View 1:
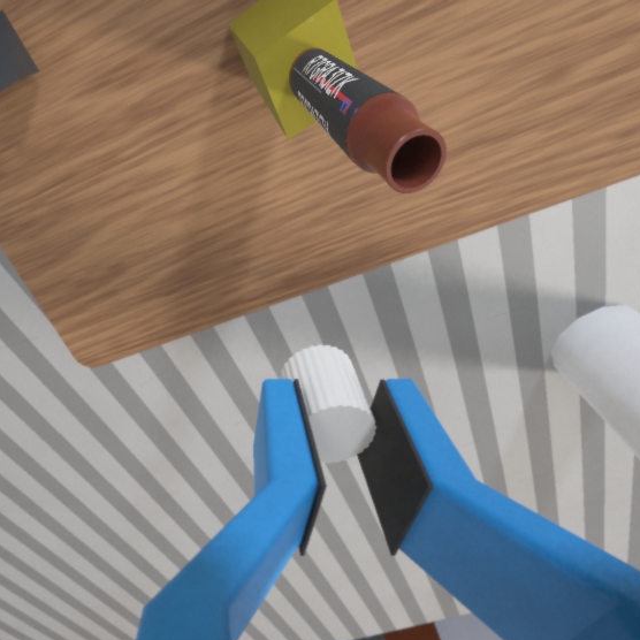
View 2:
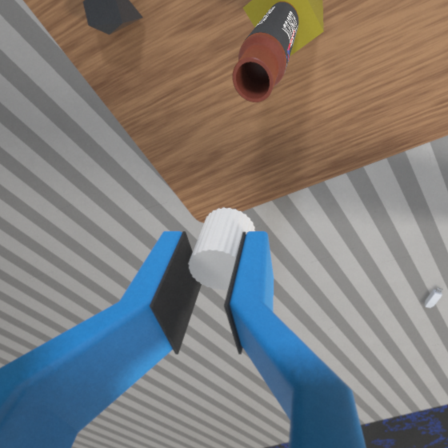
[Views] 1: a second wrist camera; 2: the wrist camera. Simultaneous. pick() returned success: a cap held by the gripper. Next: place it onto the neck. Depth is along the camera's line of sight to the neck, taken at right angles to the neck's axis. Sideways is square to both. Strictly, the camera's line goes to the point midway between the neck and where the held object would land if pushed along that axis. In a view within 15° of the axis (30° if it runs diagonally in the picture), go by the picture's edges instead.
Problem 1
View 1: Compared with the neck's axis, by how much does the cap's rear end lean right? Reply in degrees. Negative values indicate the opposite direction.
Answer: -1
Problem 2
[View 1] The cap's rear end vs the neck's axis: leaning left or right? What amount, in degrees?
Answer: 1° left
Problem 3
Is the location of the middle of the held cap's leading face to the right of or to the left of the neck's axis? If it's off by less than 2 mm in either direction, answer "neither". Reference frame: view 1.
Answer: Left
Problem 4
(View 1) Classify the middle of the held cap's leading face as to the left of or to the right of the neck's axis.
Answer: Left
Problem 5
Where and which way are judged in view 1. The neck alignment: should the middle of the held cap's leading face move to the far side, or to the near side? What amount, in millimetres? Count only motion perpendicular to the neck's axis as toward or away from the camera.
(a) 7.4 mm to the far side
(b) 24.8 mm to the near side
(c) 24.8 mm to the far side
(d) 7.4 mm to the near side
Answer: b
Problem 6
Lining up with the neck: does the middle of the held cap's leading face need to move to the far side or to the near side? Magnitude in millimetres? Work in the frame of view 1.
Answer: 24.8 mm to the near side
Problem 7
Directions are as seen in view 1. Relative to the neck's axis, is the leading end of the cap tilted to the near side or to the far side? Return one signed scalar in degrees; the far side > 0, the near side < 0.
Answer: -1
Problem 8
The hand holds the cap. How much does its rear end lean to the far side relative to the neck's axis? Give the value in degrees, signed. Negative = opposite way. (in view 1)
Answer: 1
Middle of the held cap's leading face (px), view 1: x=315, y=374
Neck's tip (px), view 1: x=415, y=162
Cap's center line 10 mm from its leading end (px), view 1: x=324, y=404
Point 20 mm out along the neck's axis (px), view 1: x=461, y=200
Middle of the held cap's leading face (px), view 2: x=230, y=228
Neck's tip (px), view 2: x=252, y=80
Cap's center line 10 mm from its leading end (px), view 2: x=224, y=249
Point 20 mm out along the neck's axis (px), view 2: x=239, y=107
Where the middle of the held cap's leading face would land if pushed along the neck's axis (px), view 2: x=234, y=215
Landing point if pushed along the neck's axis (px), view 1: x=309, y=356
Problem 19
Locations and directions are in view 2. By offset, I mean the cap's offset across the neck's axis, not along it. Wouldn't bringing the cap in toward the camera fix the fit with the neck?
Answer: Yes
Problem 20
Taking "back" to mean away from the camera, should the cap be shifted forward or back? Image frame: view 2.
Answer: forward
